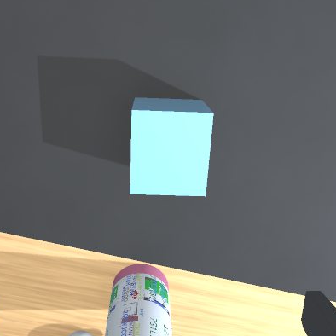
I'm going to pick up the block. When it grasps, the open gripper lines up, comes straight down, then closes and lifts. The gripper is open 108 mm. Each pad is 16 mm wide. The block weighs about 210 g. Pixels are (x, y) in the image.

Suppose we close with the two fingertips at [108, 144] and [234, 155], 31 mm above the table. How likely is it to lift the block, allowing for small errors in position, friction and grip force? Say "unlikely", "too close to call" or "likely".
likely
